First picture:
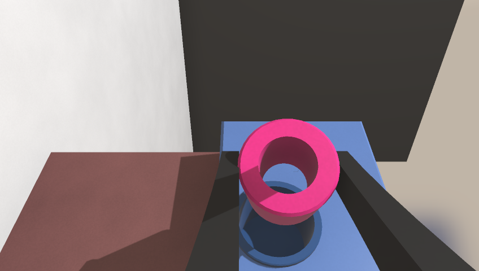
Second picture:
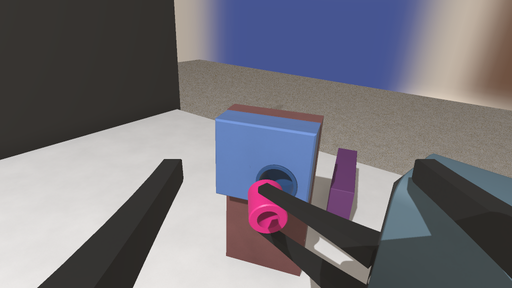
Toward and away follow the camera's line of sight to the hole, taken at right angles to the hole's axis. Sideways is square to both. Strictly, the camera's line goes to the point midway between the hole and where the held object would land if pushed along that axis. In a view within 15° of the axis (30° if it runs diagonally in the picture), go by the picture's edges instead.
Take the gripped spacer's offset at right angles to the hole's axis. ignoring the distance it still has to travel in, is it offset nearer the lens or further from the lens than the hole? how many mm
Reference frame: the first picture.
further from the lens, 4 mm

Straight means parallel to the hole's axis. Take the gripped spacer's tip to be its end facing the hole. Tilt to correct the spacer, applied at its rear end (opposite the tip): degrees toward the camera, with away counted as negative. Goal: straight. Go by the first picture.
-21°

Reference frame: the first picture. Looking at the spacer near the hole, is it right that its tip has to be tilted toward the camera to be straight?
Yes
